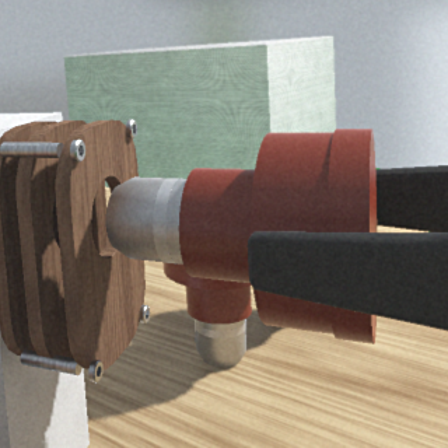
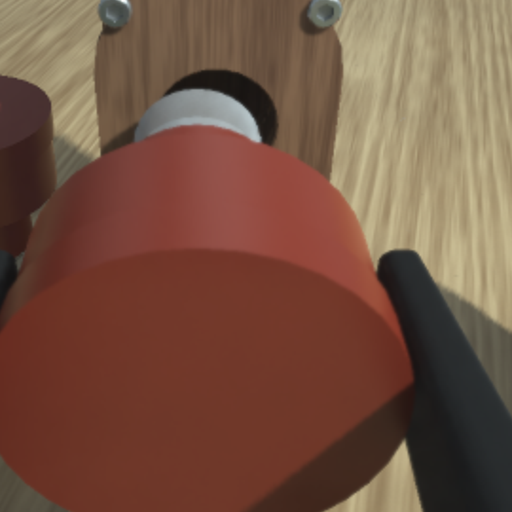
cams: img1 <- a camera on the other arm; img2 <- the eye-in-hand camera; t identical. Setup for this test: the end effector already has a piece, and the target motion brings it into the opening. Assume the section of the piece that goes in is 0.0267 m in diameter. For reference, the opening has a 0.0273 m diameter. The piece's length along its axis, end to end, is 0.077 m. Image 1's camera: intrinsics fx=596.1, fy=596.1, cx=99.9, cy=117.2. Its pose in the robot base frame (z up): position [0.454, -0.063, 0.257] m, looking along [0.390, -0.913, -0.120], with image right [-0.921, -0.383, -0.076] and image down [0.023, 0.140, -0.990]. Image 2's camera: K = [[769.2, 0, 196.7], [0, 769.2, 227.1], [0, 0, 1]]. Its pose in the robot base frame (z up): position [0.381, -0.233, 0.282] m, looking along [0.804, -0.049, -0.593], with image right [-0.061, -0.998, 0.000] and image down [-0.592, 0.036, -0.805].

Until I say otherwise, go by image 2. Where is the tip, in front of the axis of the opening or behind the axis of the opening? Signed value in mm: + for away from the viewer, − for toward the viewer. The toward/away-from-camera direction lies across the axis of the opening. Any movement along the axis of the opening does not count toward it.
-2
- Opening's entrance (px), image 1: (110, 216)
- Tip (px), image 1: (119, 216)
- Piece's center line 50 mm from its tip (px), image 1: (272, 226)
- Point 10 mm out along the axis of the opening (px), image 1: (136, 218)
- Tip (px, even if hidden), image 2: (197, 133)
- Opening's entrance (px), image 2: (215, 127)
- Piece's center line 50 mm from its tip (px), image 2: (197, 285)
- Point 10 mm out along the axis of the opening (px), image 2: (216, 150)
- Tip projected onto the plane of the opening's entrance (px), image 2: (197, 121)
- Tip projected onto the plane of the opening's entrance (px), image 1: (104, 215)

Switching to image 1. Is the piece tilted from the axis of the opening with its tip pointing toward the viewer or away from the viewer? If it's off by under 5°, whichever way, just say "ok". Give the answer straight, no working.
ok
